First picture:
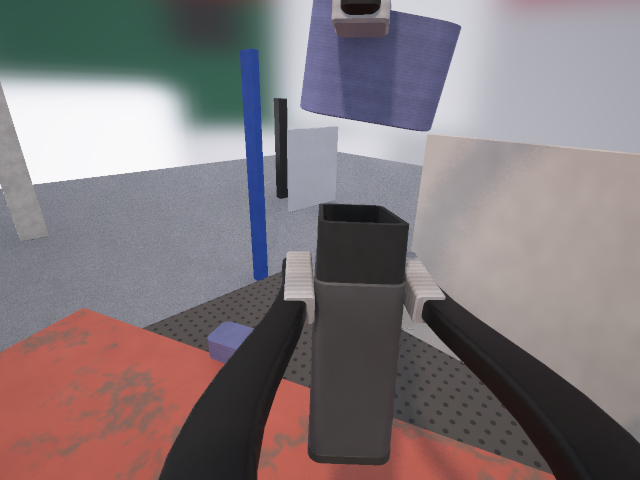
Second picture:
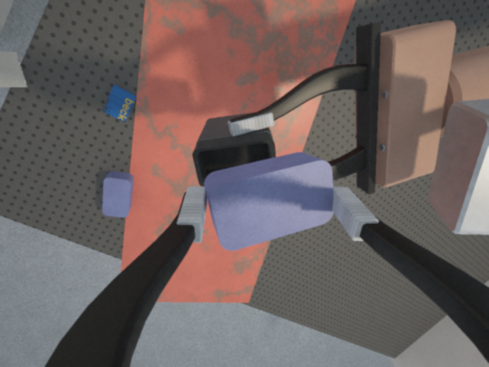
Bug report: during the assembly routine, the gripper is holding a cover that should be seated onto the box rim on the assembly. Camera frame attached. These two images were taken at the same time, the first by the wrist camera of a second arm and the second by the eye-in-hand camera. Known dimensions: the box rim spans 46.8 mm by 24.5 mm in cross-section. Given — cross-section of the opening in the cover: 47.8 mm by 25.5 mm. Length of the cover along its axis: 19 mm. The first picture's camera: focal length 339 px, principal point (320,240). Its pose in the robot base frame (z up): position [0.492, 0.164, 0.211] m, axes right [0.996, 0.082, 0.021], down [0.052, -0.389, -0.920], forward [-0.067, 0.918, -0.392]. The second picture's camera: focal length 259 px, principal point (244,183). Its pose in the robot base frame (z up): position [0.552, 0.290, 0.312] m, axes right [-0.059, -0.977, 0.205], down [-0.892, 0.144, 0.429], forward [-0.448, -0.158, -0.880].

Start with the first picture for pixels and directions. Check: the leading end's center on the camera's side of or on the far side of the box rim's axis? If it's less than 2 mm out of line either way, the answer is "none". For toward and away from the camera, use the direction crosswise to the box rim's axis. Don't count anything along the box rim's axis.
Camera's side
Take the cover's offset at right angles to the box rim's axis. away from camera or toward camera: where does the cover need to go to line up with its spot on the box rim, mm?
away from camera, 13 mm
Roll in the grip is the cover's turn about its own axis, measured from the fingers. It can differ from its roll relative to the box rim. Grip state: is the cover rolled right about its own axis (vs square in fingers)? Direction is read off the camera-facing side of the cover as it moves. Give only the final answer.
Yes
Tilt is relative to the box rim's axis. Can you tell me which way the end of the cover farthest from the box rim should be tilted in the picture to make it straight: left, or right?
Left
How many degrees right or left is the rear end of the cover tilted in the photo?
9° right.
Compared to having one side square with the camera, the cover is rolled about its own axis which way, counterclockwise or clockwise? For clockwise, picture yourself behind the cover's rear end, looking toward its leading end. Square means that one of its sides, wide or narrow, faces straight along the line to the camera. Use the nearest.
Counterclockwise
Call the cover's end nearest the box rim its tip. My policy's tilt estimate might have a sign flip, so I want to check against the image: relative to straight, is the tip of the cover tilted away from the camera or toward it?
The tip is tilted away from the camera.
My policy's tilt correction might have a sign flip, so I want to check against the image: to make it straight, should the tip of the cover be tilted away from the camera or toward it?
The tip should be tilted toward the camera.
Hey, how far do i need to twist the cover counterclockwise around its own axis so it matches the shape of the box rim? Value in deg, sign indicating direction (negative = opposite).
-1
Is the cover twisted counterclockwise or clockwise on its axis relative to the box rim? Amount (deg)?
Counterclockwise, 1°
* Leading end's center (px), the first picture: (357,108)
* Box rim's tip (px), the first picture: (356,212)
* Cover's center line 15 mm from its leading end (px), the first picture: (370,45)
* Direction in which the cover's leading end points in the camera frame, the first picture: [-0.16, 0.87, 0.46]
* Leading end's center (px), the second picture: (261,190)
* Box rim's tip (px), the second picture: (235,164)
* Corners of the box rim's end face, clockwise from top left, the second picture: (190,150), (274,138), (277,178), (199,188)
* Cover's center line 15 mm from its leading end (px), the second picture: (273,201)
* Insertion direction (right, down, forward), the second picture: [-0.02, -0.45, 0.89]
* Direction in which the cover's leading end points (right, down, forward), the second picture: [-0.26, -0.29, 0.92]
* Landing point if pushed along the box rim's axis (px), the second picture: (257,166)
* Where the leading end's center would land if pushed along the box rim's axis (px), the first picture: (351,217)
